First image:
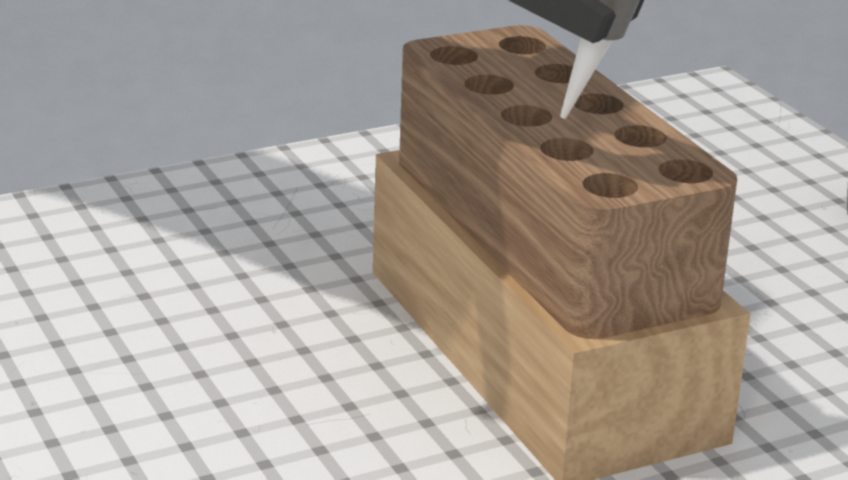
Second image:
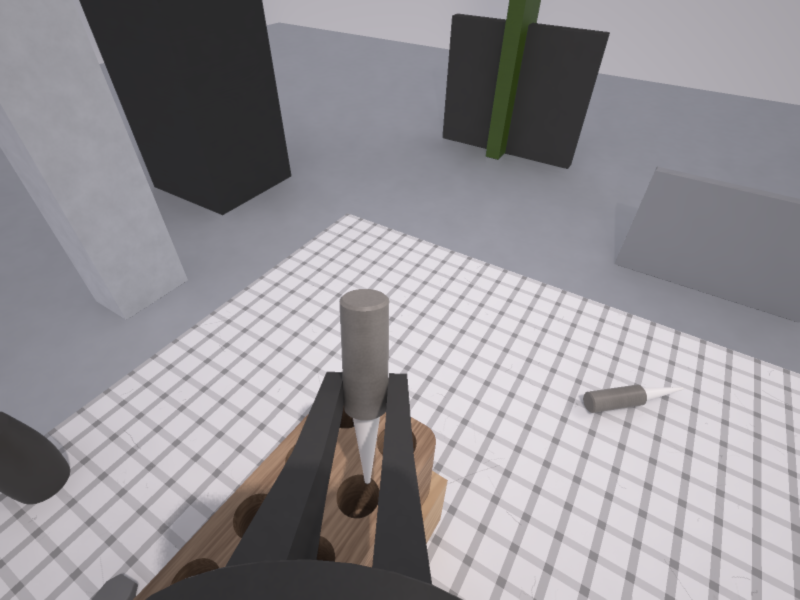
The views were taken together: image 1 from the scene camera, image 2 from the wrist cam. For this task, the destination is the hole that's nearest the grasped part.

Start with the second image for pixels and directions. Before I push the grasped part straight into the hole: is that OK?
No. Swing the grasped part's back end 3 degrees to the left and 17 degrees toward the viewer, pivoting on its bottom. Shift the grasped part 4.3 mm to the left. Then slide it straight in.
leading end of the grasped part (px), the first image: (563, 116)
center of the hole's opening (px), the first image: (566, 149)
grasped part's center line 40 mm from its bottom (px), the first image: (604, 18)
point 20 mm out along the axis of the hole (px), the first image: (571, 95)
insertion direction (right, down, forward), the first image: [-0.04, 0.88, 0.48]
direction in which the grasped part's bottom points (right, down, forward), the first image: [-0.29, 0.75, 0.59]
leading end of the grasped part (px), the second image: (367, 481)
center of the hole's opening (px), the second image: (358, 495)
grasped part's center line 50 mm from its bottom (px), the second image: (365, 376)
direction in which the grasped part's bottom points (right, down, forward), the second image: [-0.02, 0.91, 0.42]
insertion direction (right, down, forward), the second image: [-0.01, 0.74, 0.67]
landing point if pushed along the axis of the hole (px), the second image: (368, 496)
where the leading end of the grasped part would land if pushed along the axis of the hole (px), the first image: (560, 153)
